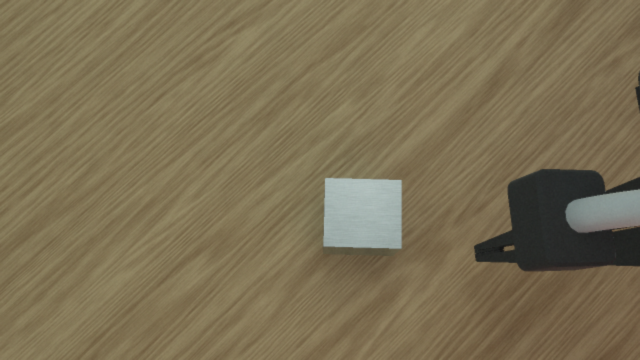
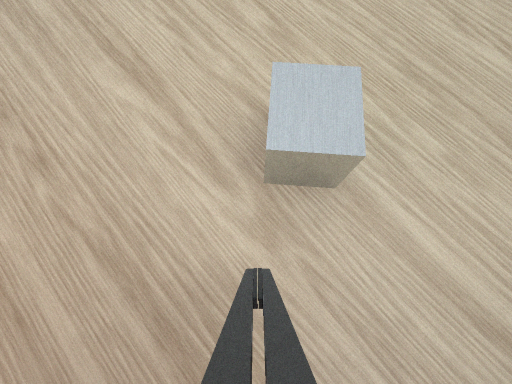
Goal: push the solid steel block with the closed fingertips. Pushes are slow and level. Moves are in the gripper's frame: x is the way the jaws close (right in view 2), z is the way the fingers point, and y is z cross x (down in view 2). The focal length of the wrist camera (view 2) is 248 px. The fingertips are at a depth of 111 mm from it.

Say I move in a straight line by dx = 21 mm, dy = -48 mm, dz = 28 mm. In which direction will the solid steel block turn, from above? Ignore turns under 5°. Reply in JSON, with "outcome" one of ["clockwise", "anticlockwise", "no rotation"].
{"outcome": "no rotation"}
